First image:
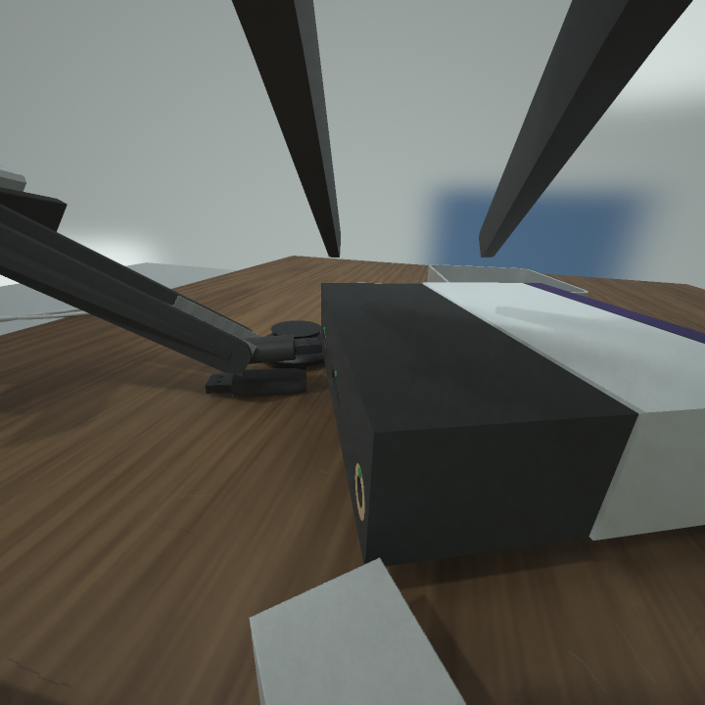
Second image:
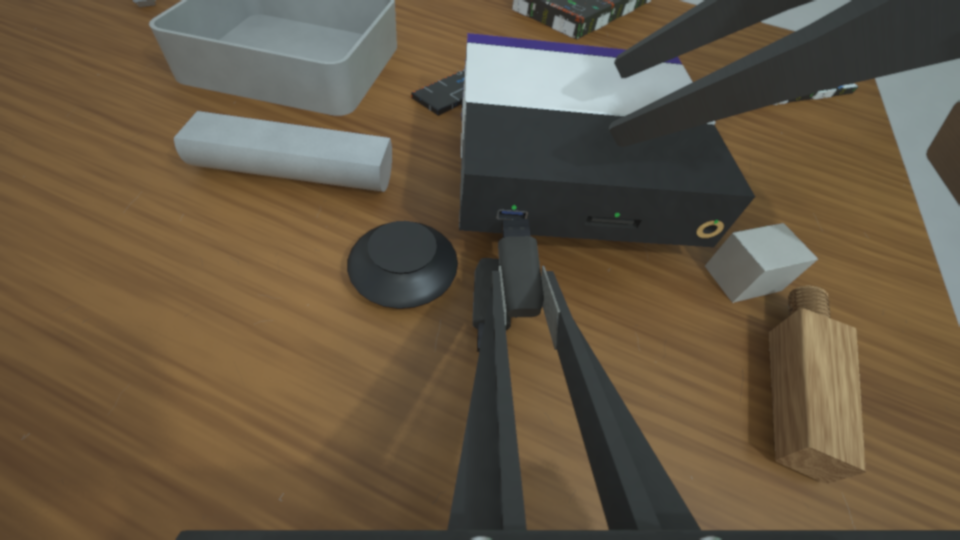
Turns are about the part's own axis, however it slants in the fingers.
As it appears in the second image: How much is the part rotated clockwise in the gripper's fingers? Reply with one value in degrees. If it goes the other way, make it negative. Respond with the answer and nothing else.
0
